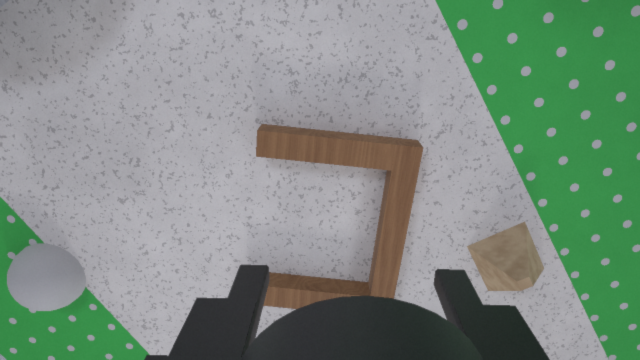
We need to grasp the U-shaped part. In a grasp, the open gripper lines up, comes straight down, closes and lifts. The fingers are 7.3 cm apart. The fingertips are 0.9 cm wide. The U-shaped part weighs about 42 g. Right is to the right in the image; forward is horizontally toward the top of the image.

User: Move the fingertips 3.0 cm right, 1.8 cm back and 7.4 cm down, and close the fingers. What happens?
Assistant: It's held firmly, and lifts cleanly.
